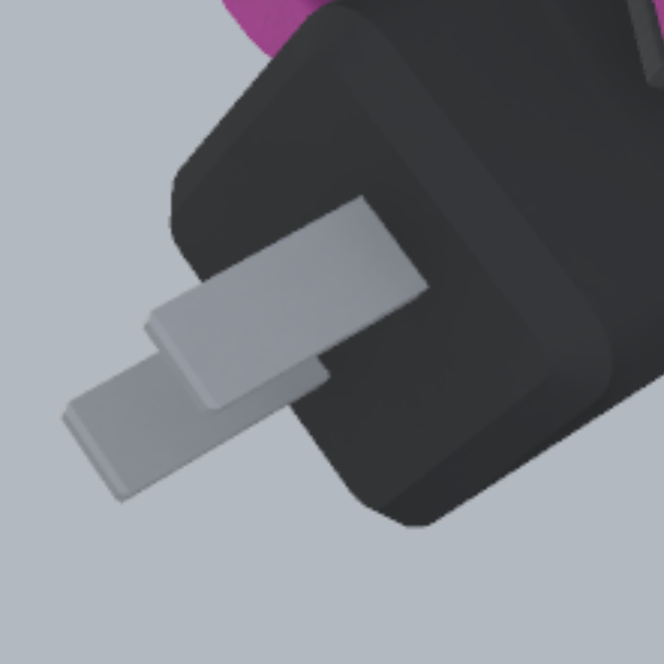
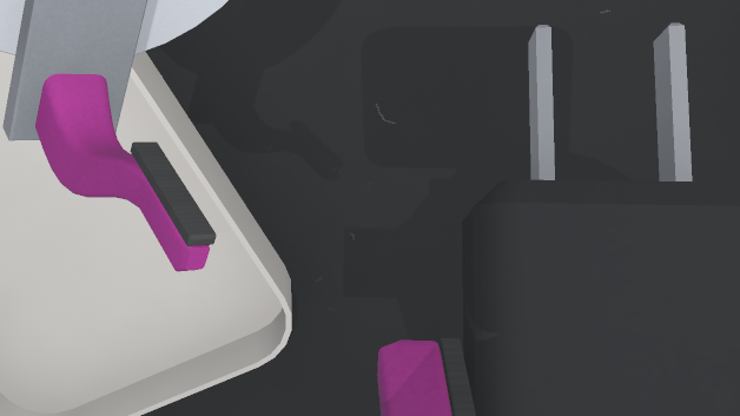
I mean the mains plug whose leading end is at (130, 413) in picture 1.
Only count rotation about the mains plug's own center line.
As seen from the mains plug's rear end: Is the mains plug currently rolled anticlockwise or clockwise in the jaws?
Anticlockwise

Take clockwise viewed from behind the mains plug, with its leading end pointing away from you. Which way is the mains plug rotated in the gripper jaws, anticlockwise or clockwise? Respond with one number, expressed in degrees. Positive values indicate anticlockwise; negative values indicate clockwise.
5

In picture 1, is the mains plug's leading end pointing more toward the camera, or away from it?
Toward

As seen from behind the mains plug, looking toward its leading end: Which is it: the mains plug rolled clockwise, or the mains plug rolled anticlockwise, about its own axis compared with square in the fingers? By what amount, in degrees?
Anticlockwise, 5°
